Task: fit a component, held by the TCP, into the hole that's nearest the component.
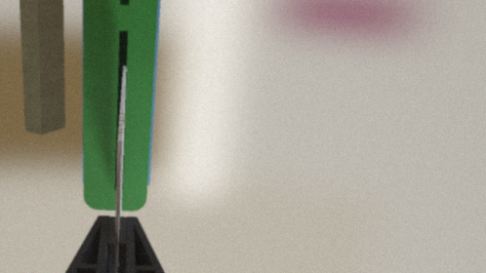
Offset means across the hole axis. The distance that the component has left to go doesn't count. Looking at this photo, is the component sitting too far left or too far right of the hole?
It's sitting too far right.
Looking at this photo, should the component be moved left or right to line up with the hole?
It should be moved left.
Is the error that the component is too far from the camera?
Yes
